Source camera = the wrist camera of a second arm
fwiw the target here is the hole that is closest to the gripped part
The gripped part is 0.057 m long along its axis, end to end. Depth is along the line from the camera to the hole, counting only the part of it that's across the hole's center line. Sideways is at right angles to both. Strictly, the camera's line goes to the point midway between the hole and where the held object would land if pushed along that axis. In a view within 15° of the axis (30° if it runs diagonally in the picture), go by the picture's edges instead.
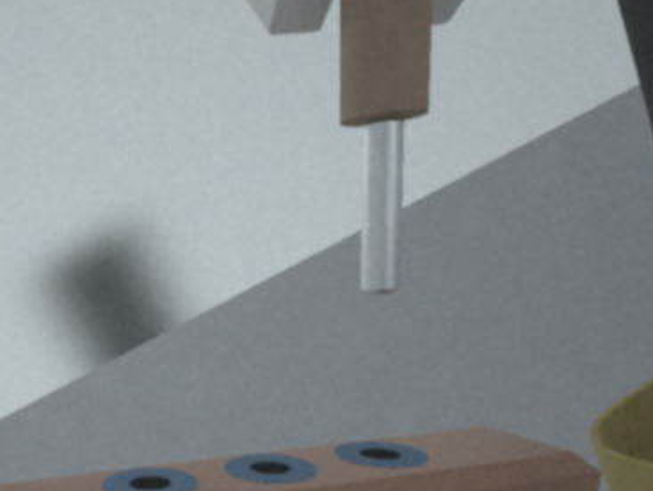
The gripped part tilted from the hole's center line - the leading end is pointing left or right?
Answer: right

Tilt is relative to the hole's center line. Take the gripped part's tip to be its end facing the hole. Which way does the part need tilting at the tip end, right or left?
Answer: Left

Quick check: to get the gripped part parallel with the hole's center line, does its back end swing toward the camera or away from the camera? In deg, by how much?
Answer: away, 2°

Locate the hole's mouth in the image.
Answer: (380, 454)

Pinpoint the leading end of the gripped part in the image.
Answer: (380, 293)

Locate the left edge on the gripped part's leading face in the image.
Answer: (366, 294)

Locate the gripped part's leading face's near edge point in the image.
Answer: (380, 294)

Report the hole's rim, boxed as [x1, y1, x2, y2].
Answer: [359, 448, 401, 460]

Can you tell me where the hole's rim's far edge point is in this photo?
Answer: (380, 448)

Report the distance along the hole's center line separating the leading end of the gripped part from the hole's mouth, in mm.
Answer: 19 mm

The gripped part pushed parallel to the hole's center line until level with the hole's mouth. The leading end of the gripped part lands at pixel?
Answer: (372, 454)
